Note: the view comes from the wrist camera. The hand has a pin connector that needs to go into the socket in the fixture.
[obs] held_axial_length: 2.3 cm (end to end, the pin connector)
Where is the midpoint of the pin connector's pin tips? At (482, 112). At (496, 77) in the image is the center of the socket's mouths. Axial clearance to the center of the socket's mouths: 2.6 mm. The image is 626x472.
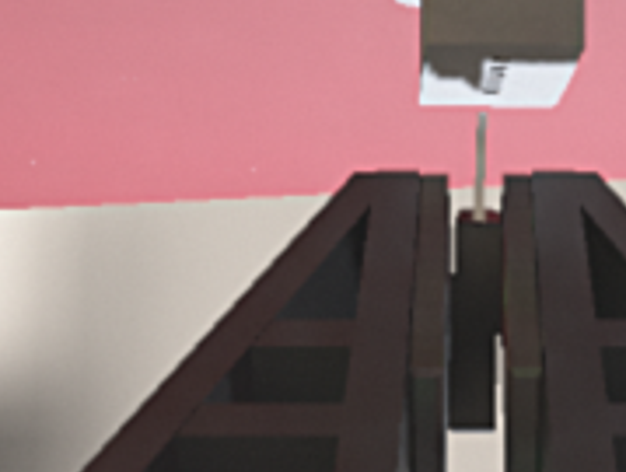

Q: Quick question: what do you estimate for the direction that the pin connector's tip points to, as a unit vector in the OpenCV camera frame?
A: [0.03, -1.00, -0.04]
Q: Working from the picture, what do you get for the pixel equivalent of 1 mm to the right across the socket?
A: 13.2
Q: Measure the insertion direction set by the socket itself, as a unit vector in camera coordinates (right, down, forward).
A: [0.00, -0.99, 0.14]
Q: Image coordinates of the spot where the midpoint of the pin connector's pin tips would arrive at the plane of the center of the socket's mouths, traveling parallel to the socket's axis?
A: (482, 78)
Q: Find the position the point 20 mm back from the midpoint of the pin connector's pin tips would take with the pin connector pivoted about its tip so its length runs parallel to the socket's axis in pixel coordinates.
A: (482, 377)
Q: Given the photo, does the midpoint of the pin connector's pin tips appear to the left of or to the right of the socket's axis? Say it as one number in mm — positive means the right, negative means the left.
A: -1
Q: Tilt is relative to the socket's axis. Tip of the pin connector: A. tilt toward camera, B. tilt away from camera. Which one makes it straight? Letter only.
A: B
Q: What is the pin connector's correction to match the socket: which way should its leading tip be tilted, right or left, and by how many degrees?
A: Left, 2 degrees
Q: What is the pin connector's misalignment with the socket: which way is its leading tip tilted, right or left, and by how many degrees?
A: Right, 2 degrees
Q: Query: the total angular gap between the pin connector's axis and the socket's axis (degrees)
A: 11°
